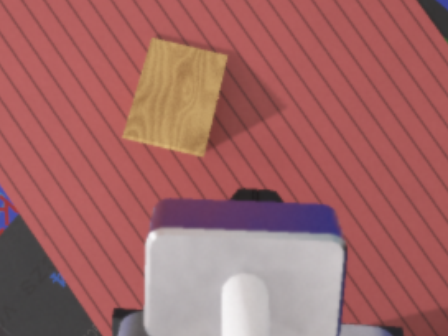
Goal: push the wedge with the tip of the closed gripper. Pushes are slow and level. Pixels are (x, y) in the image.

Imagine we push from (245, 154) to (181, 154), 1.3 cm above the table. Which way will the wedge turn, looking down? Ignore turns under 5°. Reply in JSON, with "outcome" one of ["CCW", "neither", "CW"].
{"outcome": "CW"}

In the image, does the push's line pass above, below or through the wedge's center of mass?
Below it

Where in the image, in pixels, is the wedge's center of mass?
(174, 108)

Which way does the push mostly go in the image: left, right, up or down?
left
